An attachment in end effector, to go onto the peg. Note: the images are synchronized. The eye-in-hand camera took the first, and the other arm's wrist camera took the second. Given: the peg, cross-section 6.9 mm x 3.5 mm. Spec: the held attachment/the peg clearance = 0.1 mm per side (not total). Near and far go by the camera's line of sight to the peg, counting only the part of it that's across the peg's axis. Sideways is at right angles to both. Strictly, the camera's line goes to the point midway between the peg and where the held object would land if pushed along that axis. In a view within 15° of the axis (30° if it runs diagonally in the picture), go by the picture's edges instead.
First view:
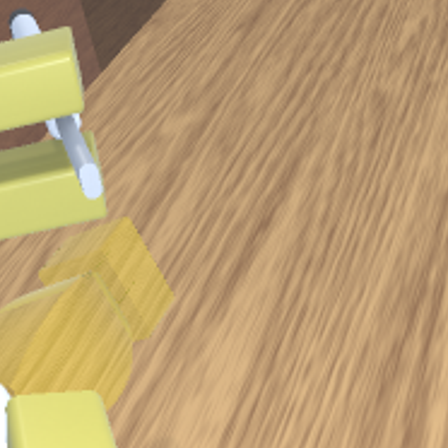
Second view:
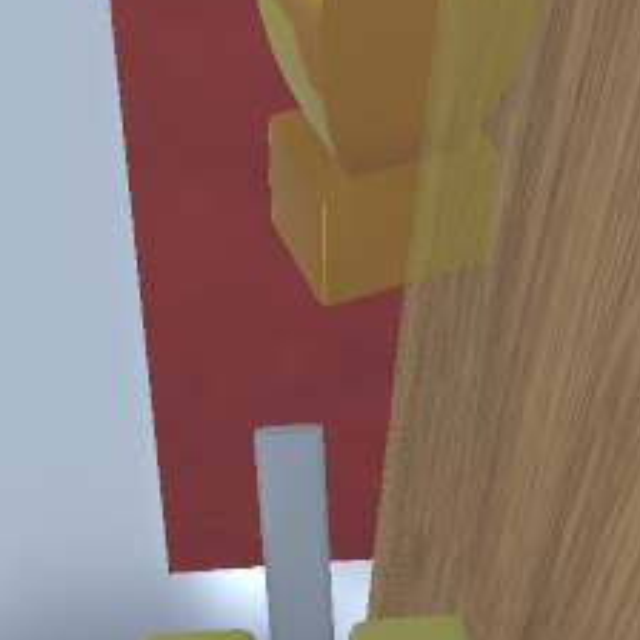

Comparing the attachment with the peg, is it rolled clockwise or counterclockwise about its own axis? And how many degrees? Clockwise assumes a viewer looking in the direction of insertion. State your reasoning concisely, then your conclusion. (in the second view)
Across its leading end, its midline runs from (294, 263) to (458, 218)
Matched to the peg, that would run from (288, 244) to (466, 236)
So it's rolled about 18° counterclockwise
Answer: 18° counterclockwise
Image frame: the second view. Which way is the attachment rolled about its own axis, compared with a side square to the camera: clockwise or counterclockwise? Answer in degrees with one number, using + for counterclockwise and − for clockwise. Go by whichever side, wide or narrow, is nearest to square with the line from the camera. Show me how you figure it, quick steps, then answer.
Across its leading end, its midline runs from (294, 263) to (458, 218)
Square to the camera, that would run from (288, 236) to (467, 244)
So it's rolled about 26° counterclockwise
Answer: 26
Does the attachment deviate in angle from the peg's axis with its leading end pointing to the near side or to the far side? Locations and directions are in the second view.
far side
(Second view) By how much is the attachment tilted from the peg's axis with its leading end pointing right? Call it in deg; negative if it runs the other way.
-3
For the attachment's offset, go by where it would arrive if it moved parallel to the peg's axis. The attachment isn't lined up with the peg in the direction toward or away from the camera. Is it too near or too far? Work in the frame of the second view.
Too far
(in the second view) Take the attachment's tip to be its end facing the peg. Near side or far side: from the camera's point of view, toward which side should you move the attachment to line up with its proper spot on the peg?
Near side
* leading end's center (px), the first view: (120, 268)
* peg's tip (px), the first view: (90, 181)
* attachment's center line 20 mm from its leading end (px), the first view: (72, 332)
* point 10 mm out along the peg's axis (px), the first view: (99, 200)
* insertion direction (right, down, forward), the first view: [-0.06, -0.48, 0.88]
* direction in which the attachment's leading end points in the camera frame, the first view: [0.47, -0.56, 0.69]
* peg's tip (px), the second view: (288, 429)
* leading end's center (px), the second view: (377, 240)
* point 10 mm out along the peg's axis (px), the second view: (281, 330)
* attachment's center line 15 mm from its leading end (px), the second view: (385, 102)
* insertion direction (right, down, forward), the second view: [0.06, 0.93, 0.37]
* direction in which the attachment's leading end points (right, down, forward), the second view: [0.00, 0.58, 0.82]
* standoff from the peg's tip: 17.9 mm
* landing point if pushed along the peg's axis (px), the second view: (384, 422)
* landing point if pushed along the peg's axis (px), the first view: (103, 228)
